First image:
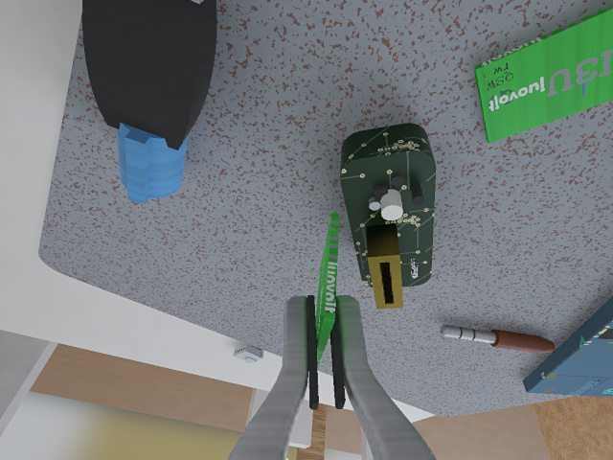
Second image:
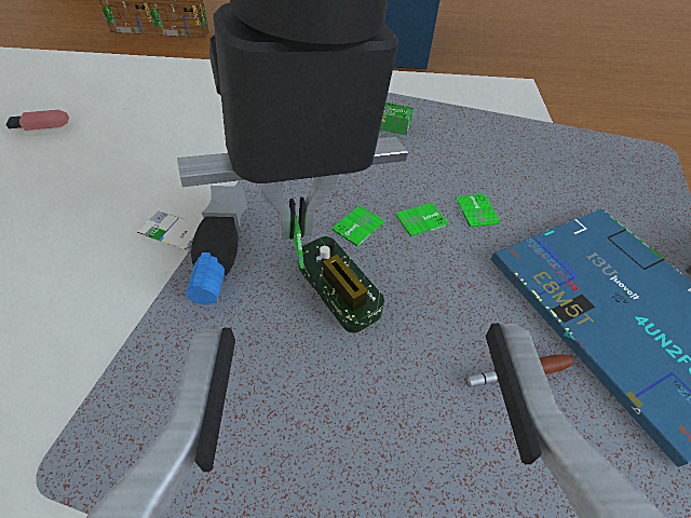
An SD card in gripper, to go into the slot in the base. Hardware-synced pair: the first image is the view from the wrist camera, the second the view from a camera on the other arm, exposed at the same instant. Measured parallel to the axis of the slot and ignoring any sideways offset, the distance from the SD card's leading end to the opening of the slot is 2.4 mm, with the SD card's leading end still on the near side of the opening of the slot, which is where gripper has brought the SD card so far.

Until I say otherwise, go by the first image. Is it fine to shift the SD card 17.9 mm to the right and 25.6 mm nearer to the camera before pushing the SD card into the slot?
No. That move goes the wrong way. Twist the SD card 20° anticlockwise, as seen from its tail end. Move the SD card 17.9 mm to the right and 25.6 mm further from the camera. Then guide it straight in.

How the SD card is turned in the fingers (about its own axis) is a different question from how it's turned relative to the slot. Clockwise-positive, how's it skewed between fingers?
+6°

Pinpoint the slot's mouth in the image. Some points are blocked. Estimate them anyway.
(387, 284)

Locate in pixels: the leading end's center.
(329, 241)

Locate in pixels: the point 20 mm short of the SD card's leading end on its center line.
(324, 300)

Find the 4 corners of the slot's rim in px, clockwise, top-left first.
(379, 263), (389, 262), (393, 303), (385, 303)

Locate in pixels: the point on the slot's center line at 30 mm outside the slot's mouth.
(394, 372)

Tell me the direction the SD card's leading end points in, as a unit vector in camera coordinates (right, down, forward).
[0.09, -0.74, 0.67]

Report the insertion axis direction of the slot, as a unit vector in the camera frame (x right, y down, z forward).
[0.09, -0.75, 0.66]

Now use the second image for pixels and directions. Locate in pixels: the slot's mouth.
(344, 275)

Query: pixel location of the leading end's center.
(298, 253)

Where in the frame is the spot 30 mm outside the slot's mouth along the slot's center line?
(346, 242)

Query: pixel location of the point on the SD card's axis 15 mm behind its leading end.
(296, 236)

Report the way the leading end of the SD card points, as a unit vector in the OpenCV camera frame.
[-0.02, 0.63, 0.78]

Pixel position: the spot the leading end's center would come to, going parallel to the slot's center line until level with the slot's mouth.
(298, 255)

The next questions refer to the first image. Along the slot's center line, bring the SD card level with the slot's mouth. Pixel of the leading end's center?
(329, 236)
